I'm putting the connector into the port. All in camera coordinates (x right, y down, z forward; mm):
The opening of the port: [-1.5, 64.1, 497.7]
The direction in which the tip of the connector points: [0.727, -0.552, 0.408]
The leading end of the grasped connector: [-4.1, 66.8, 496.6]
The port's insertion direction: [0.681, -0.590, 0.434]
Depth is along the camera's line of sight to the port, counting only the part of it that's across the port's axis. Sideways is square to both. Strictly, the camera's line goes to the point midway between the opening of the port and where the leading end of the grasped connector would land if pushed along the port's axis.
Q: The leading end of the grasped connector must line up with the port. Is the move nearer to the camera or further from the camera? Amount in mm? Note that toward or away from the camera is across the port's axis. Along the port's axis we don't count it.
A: Nearer, 0.6 mm
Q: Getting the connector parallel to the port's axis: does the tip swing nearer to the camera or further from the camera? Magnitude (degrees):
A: Further, 1.2°
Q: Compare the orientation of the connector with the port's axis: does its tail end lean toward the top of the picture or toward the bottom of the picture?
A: Up
